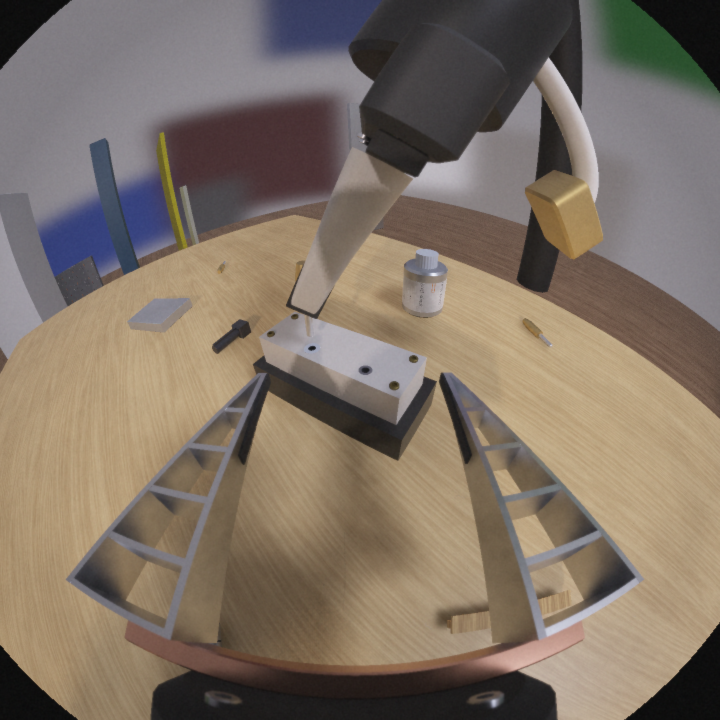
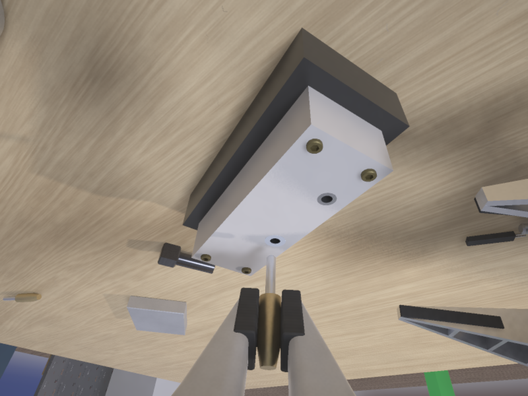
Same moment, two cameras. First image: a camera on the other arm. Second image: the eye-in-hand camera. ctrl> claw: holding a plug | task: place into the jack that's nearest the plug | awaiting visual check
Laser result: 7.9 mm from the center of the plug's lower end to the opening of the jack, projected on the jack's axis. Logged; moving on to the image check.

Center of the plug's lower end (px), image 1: (310, 335)
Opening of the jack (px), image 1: (312, 348)
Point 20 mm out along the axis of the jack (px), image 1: (307, 318)
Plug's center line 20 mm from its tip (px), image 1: (306, 303)
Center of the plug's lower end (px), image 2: (271, 256)
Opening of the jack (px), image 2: (275, 240)
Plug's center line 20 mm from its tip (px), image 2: (269, 302)
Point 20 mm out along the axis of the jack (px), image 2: (273, 283)
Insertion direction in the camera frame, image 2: [0.05, -0.77, 0.64]
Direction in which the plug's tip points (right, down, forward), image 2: [0.04, -0.75, 0.66]
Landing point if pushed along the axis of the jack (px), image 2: (272, 240)
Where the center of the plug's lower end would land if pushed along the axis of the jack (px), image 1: (312, 346)
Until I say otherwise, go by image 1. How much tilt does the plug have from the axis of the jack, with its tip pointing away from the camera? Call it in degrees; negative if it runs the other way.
1
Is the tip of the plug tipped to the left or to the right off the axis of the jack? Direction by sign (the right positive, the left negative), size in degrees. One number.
-2
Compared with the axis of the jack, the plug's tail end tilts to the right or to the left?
Right
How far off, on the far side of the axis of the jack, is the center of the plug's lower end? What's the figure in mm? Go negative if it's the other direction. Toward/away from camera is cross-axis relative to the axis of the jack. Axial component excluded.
1.3
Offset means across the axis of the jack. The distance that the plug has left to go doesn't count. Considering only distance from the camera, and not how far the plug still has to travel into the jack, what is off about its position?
It is too far from the camera
